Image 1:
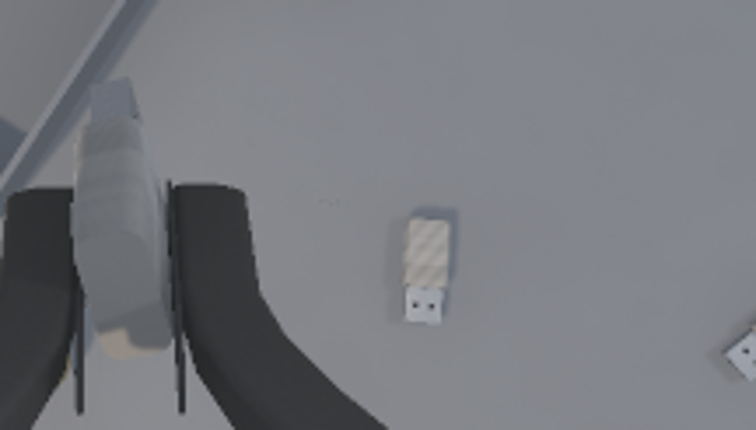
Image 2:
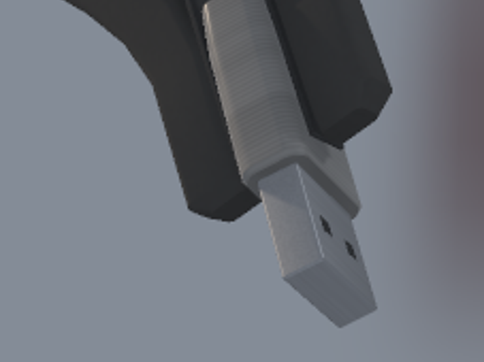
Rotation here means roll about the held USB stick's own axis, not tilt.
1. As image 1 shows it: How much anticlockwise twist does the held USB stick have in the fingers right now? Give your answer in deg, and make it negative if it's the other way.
13.2
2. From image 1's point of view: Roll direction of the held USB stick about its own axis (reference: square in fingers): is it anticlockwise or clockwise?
Anticlockwise
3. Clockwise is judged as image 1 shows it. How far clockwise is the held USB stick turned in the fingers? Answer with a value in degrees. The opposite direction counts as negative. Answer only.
-13.2
